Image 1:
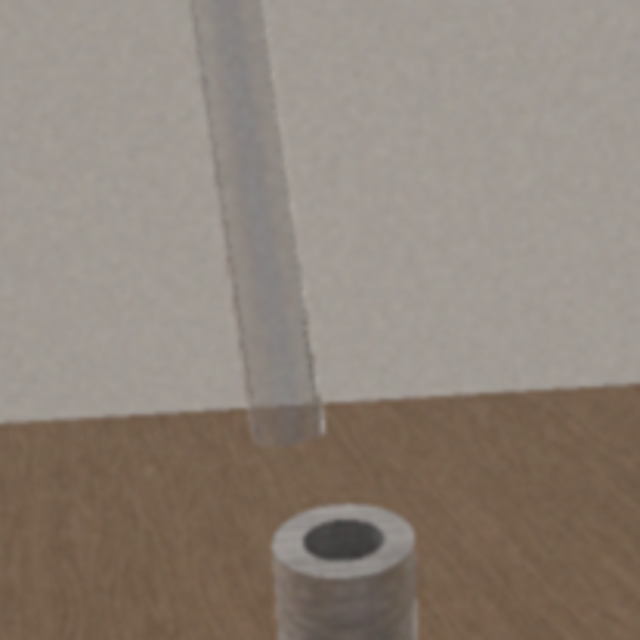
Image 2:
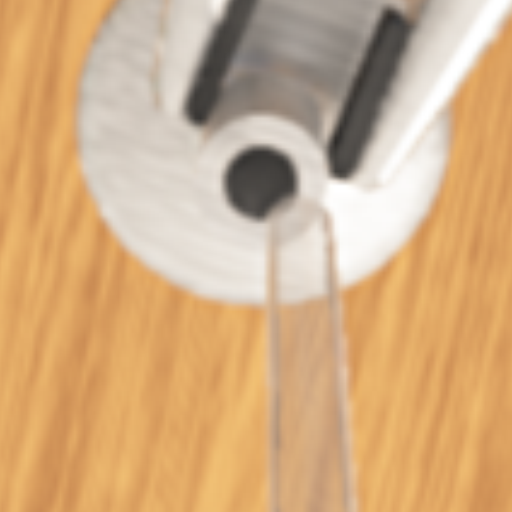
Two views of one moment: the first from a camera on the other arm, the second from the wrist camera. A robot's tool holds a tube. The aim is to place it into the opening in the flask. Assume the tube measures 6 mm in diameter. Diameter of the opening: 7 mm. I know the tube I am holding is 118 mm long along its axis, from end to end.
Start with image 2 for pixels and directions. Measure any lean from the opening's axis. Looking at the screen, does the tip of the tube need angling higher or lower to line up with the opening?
Lower
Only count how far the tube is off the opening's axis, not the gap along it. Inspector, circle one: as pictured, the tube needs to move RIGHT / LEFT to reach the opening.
Left
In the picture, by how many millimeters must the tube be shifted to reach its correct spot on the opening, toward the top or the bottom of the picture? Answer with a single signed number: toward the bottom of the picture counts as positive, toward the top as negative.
-2.3 mm
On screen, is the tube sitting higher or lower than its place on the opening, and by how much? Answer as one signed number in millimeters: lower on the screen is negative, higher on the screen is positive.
-2.3 mm
